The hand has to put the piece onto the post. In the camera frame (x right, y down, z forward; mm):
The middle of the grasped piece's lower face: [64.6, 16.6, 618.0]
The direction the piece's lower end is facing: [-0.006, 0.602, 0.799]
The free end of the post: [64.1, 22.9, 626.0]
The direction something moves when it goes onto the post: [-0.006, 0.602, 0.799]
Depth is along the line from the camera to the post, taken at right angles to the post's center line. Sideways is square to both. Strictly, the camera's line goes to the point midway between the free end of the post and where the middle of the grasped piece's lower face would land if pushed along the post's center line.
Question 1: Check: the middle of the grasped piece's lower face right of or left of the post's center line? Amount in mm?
0 mm
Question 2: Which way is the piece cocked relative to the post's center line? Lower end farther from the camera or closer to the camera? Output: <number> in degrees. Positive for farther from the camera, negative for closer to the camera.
0.0
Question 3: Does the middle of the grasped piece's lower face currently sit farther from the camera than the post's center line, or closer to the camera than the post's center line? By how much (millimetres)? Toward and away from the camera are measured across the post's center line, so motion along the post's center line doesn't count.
0 mm
